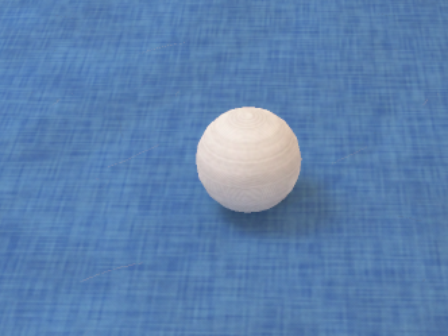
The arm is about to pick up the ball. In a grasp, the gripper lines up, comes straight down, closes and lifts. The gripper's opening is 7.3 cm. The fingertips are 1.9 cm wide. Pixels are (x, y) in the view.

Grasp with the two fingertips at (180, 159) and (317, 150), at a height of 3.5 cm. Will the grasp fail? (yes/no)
no
